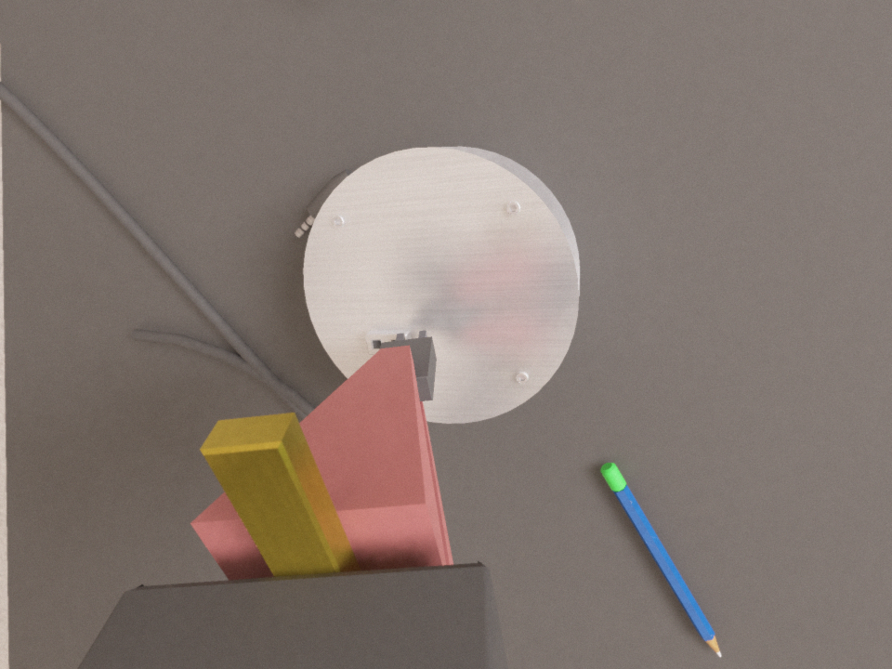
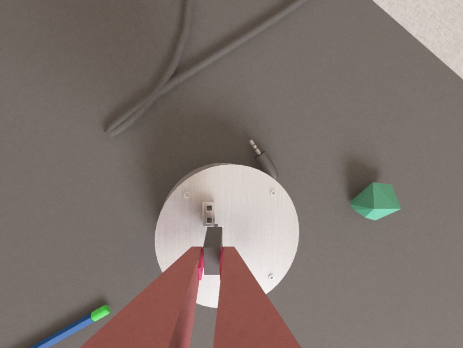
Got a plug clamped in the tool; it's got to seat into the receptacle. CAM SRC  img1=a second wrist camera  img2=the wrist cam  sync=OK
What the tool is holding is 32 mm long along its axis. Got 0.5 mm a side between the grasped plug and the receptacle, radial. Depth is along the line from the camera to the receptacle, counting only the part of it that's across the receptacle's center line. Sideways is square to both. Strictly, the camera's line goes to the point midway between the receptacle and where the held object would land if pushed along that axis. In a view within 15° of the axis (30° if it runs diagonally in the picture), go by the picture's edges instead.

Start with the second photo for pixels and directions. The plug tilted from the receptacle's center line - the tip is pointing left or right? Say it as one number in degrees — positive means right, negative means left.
+15

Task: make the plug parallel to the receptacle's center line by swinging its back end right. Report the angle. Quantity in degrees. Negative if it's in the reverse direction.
+15

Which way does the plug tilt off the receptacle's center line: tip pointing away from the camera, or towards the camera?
towards

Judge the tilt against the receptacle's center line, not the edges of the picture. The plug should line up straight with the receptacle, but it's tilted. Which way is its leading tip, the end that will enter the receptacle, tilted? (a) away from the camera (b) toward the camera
b

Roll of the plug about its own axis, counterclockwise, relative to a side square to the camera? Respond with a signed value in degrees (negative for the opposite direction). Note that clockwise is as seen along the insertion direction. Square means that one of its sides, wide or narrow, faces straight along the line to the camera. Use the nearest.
+8

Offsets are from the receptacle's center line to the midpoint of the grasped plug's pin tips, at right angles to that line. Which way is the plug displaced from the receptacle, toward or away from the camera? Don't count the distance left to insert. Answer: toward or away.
away

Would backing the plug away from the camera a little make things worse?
Yes
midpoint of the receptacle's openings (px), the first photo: [386, 345]
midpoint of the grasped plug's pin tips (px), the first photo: [412, 334]
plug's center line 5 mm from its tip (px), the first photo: [410, 342]
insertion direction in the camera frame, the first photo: [0.25, -0.37, 0.90]
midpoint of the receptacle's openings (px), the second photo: [209, 214]
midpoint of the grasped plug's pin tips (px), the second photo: [216, 231]
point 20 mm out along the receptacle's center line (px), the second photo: [212, 222]
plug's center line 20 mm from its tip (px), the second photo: [213, 248]
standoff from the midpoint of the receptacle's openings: 1.4 mm
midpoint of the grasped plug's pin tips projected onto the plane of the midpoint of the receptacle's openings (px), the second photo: [216, 230]
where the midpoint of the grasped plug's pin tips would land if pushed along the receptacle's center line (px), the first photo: [413, 333]

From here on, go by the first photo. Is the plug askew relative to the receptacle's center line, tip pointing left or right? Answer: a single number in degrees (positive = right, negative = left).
-13
